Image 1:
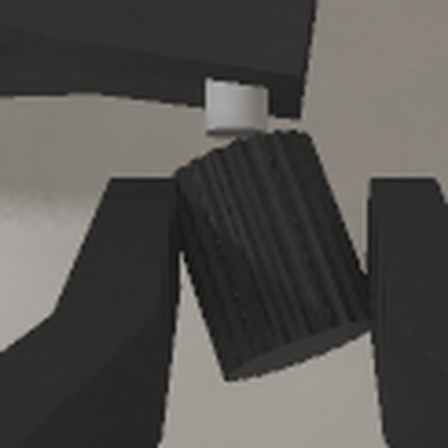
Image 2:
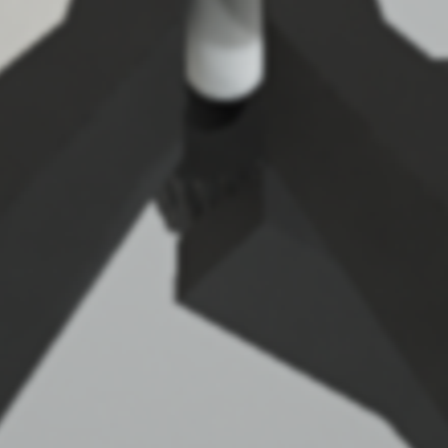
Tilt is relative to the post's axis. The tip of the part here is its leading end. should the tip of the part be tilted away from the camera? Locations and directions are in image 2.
yes
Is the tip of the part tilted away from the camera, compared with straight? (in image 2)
No
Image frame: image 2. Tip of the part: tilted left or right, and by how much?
Left by 6°
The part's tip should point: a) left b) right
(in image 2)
b
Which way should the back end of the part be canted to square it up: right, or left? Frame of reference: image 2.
It should be canted left.
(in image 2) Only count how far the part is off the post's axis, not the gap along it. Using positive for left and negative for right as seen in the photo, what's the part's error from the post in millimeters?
+1.2 mm
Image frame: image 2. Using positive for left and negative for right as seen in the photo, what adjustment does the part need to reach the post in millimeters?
-1.2 mm
